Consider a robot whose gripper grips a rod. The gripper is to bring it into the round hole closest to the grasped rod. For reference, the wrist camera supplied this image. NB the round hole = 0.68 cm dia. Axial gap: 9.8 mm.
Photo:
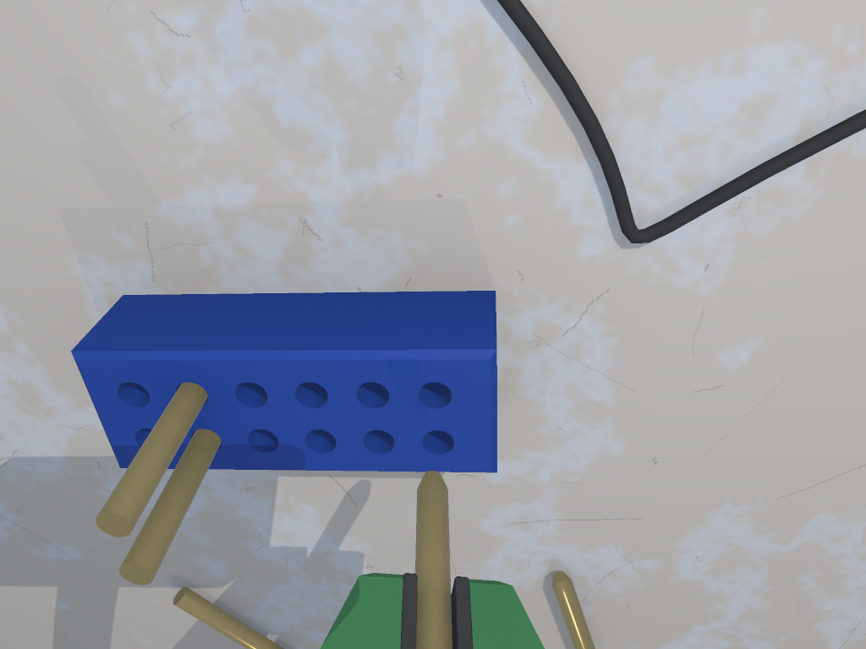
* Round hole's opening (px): x=438, y=442
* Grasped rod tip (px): x=432, y=477
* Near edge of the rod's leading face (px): x=433, y=470
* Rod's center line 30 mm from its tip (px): x=432, y=616
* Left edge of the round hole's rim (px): x=422, y=441
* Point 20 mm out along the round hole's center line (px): x=431, y=516
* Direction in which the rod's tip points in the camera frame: [0.00, -0.55, 0.83]
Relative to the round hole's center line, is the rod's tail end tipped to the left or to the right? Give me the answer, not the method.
Right
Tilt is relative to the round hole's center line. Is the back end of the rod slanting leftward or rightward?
It slants rightward.
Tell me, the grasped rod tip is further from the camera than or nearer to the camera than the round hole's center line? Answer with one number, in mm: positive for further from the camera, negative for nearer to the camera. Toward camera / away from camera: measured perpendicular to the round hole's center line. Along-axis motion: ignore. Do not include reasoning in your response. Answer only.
0.2
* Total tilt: 4°
